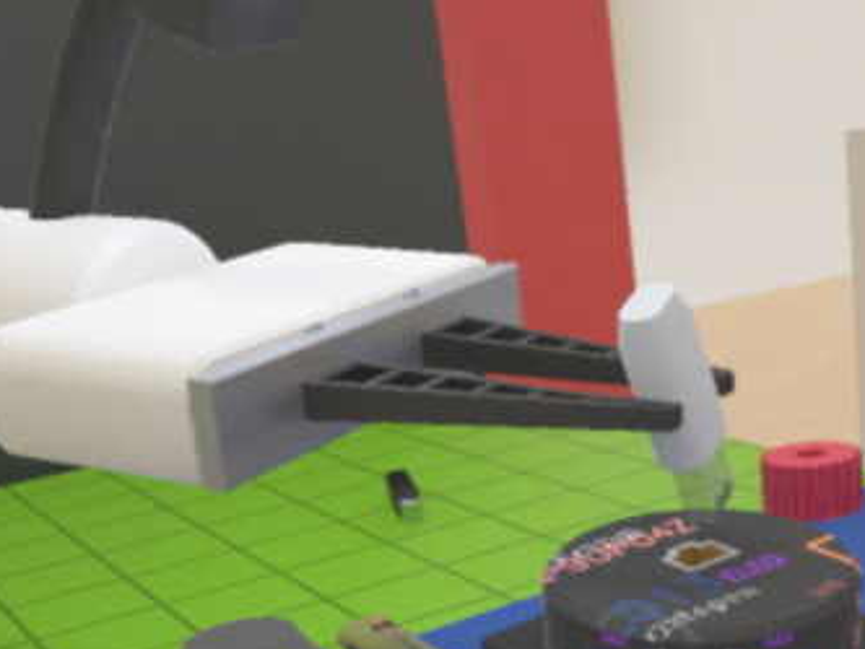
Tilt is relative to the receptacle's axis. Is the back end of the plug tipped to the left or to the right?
left

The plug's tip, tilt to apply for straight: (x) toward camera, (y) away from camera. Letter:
x

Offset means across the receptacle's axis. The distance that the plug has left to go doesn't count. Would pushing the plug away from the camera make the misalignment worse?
Yes

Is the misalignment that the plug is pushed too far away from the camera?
Yes

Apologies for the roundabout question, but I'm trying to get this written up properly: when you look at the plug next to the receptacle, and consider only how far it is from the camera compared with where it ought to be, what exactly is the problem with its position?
It's too far from the camera

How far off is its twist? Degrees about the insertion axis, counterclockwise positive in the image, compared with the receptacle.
+22

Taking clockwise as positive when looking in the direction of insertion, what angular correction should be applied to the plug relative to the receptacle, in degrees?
22°

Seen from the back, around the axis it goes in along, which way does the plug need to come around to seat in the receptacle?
Clockwise

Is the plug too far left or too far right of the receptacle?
right

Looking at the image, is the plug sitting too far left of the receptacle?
No
